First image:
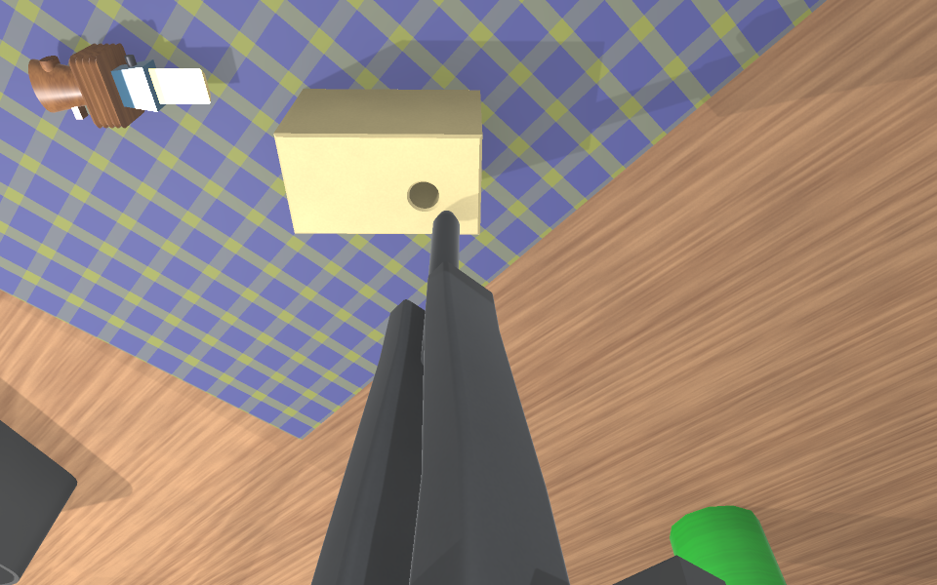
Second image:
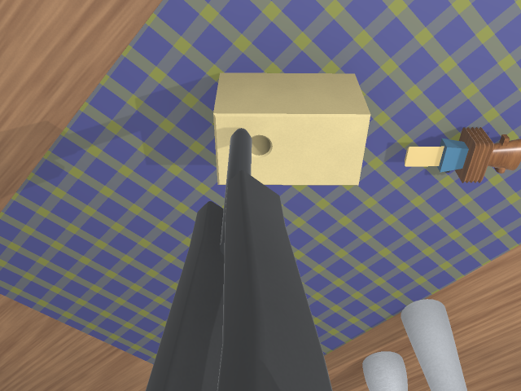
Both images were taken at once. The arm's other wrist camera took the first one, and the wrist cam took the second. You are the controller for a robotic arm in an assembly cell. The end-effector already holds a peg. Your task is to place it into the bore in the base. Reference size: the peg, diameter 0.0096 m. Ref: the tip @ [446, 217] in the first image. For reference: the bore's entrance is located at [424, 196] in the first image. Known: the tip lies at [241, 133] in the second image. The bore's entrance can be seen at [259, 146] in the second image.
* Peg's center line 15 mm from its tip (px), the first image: [445, 239]
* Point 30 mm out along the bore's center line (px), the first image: [418, 242]
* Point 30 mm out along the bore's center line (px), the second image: [259, 185]
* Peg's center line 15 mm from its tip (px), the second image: [240, 151]
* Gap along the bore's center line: 2 mm
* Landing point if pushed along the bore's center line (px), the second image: [241, 132]
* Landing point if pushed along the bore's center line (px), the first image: [446, 215]

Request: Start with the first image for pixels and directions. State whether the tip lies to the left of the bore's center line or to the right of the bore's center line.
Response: Right

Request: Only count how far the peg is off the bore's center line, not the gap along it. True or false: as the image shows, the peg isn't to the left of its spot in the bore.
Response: True

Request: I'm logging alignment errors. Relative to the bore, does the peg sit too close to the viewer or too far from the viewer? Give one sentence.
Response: It sits too far from the viewer.

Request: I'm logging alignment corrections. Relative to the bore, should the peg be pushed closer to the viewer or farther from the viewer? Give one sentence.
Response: It should be pushed closer to the viewer.

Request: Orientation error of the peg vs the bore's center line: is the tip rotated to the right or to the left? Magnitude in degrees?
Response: 0 degrees

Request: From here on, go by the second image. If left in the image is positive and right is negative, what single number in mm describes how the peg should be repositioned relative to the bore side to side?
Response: -8 mm
